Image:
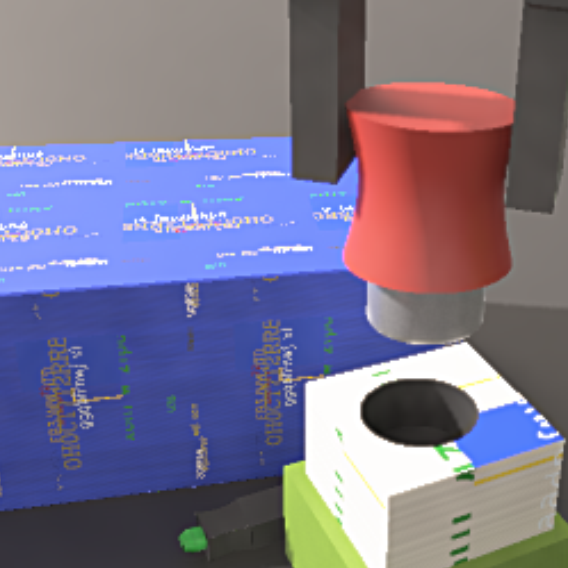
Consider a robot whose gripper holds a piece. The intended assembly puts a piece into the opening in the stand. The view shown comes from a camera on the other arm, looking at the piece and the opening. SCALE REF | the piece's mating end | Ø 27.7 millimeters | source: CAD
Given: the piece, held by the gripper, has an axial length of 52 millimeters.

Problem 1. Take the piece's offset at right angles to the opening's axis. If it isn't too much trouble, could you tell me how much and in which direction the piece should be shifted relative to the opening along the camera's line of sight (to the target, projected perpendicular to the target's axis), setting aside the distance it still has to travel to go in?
4 mm away from the camera
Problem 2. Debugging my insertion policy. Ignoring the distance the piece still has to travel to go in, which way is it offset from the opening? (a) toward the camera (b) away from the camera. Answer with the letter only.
a
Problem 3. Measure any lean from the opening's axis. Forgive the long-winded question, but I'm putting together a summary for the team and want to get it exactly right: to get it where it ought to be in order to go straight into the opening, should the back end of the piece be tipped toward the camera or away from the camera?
Toward
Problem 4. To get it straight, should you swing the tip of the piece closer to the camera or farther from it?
farther
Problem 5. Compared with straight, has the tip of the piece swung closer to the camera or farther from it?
closer
